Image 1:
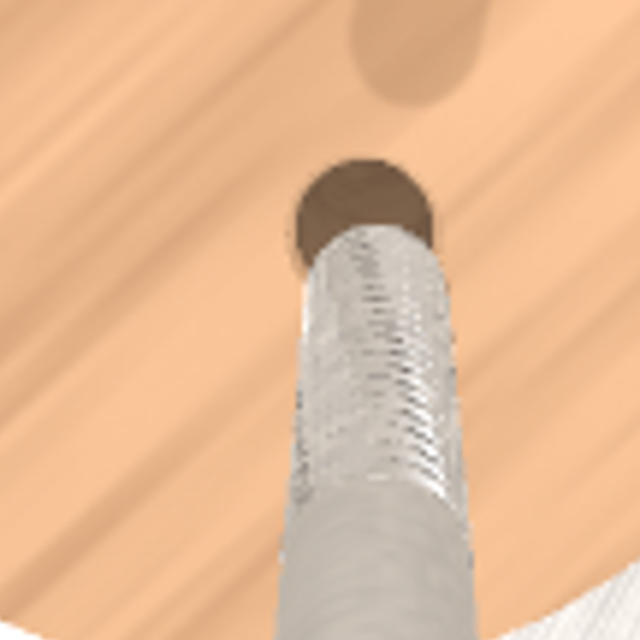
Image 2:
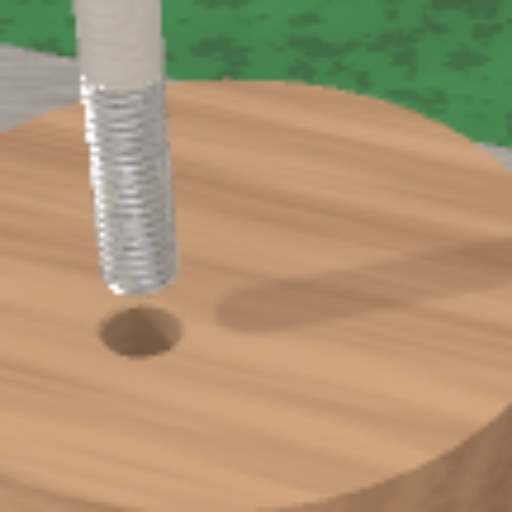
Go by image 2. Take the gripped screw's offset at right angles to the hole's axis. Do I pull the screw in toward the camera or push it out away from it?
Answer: Push it out away from the camera, 1.1 mm.
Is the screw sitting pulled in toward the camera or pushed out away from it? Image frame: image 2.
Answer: Pulled in toward the camera, 1.1 mm.
